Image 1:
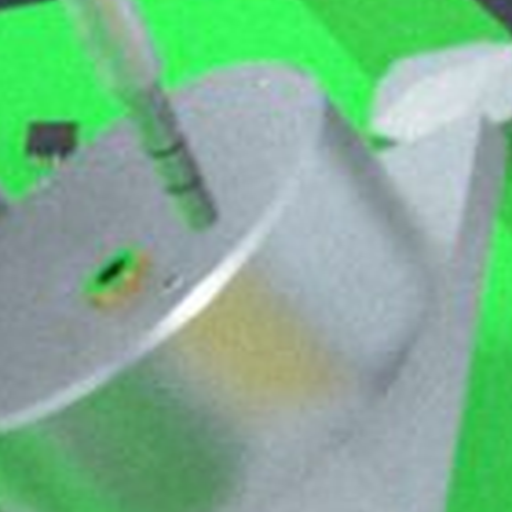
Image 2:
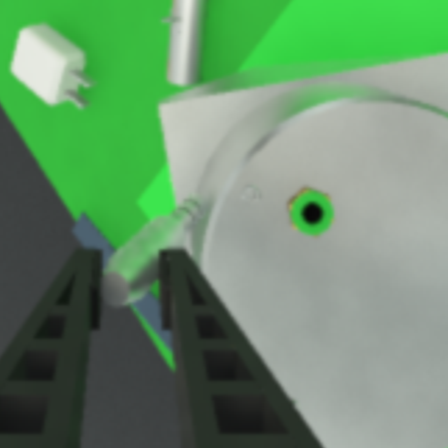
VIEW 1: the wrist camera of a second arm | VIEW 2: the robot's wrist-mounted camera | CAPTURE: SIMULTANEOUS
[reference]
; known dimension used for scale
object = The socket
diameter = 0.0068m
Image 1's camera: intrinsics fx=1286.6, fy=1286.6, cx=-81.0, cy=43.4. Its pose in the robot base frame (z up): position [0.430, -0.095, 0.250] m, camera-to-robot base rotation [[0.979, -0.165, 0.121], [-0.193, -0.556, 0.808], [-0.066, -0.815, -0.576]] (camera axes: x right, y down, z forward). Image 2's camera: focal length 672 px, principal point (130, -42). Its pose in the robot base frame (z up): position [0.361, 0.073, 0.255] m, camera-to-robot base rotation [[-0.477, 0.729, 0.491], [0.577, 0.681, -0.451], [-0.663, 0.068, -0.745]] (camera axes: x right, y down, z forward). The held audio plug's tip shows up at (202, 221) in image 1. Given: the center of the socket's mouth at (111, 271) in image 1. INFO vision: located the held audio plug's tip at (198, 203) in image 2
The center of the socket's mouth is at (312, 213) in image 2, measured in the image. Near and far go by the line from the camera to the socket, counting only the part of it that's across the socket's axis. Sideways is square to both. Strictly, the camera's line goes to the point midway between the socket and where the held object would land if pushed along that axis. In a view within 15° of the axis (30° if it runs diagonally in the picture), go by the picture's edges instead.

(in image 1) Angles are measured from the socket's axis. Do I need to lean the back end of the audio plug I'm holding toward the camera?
No.
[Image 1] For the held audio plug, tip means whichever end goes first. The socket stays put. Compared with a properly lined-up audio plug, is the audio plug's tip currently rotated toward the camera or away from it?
The tip is rotated 17° away from the camera.
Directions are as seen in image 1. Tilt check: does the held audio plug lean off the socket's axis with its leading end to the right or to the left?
left
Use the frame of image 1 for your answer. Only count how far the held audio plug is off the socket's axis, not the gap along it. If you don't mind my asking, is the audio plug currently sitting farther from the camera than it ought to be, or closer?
closer
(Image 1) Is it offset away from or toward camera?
Toward
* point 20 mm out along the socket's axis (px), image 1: (41, 193)
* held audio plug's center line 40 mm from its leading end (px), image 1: (107, 21)
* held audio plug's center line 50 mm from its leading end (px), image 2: (137, 265)
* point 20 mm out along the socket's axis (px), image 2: (332, 237)
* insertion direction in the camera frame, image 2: [0.00, 0.06, 1.00]
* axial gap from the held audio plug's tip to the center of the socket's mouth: 8.9 mm
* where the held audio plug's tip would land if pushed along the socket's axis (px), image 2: (195, 194)
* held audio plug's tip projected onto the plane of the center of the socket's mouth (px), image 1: (236, 261)
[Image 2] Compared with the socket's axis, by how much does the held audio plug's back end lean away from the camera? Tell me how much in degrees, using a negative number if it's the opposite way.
-12
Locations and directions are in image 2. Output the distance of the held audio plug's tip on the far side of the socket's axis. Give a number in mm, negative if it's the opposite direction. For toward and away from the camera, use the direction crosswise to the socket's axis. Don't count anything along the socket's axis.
-22.6
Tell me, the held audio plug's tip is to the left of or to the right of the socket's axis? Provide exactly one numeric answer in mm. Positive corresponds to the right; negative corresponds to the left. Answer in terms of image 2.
-26.4
